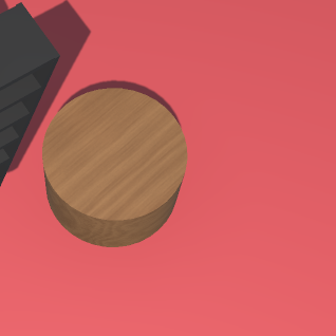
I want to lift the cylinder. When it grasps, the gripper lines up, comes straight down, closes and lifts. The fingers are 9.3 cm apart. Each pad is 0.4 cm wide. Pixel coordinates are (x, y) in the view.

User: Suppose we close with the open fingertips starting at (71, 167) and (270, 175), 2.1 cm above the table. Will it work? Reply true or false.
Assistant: false
